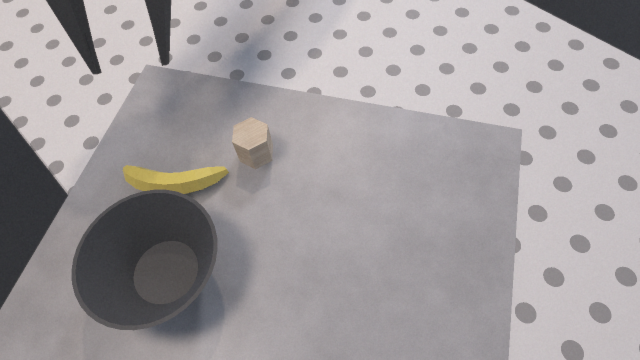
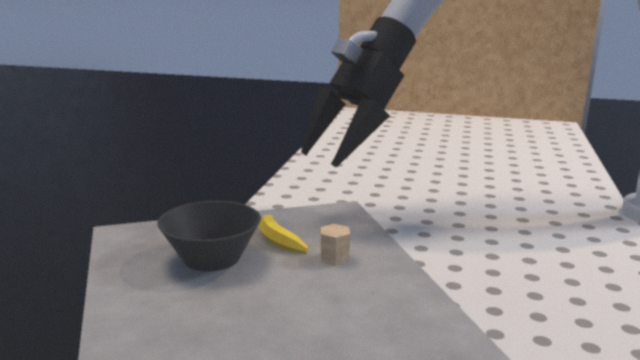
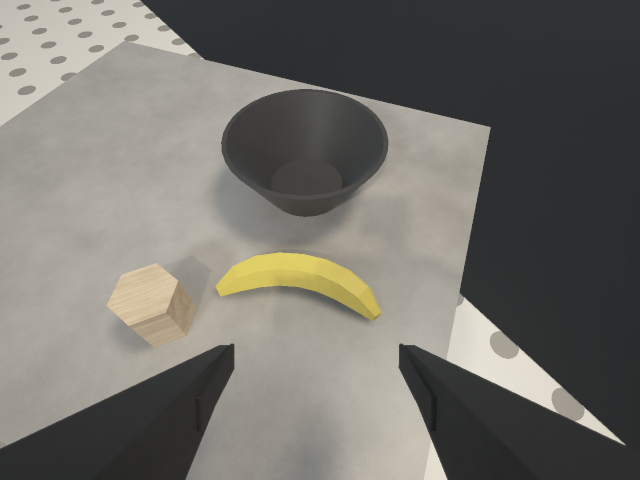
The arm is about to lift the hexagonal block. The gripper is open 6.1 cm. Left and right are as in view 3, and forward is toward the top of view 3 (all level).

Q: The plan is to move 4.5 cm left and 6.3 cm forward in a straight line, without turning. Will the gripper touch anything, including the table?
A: No
